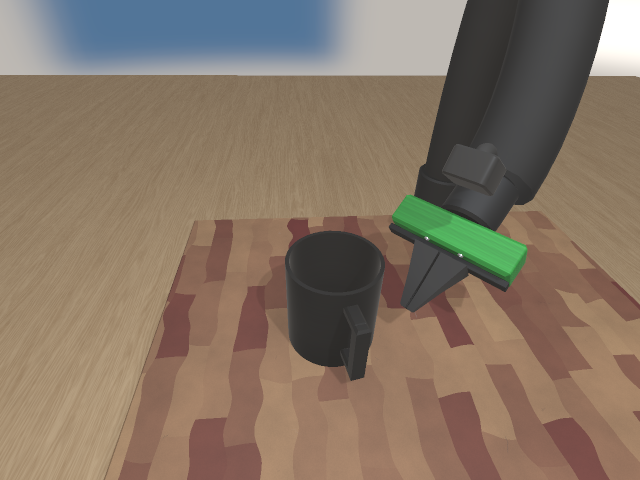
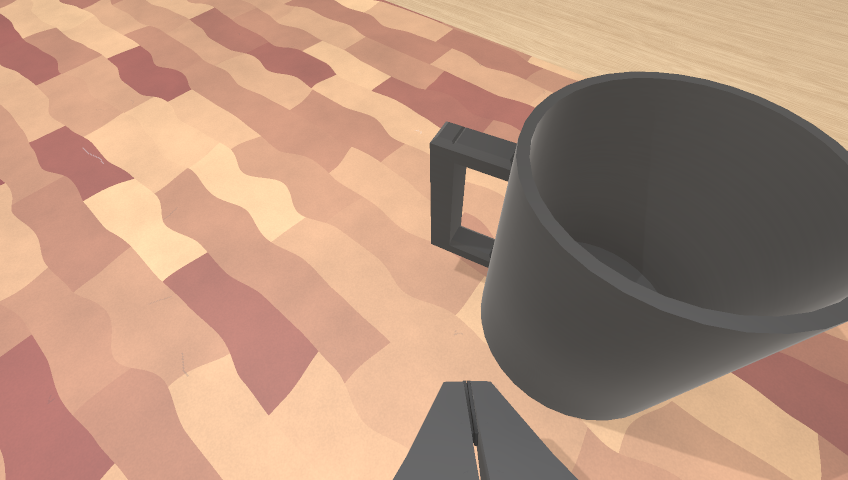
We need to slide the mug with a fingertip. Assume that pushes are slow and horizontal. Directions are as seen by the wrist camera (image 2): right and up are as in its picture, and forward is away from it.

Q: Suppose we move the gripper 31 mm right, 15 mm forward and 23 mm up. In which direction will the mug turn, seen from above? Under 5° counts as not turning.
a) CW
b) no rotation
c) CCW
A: b

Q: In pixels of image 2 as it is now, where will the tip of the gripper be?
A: (552, 300)

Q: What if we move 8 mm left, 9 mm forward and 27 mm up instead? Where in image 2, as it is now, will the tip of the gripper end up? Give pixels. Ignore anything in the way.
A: (439, 290)

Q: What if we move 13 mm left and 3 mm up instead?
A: (424, 376)

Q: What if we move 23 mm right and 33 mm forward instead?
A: (516, 353)

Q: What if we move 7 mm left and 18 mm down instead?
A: (442, 446)
